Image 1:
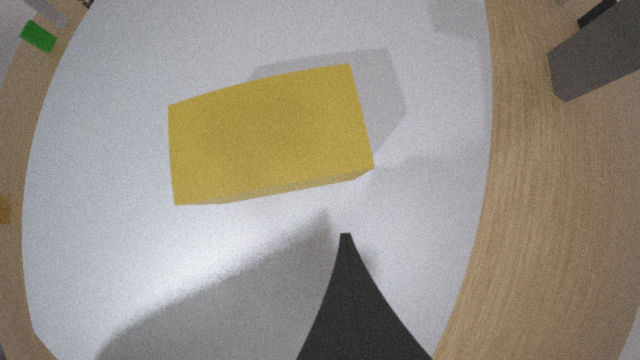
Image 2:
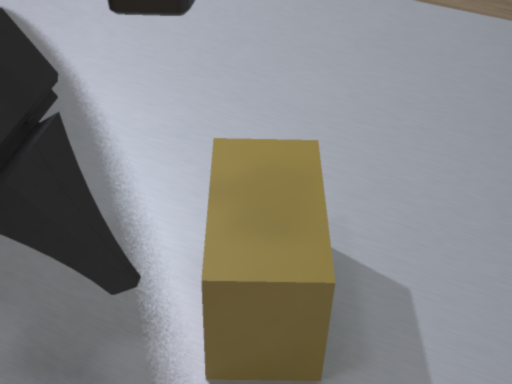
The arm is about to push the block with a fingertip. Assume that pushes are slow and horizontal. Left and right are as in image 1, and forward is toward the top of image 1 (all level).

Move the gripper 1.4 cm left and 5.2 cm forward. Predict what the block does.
It slides, and turns counterclockwise by about 20° (seen from above).

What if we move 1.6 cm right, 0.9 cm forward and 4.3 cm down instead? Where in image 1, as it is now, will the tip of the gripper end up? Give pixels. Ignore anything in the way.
(359, 219)

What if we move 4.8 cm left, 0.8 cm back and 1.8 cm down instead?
(266, 248)
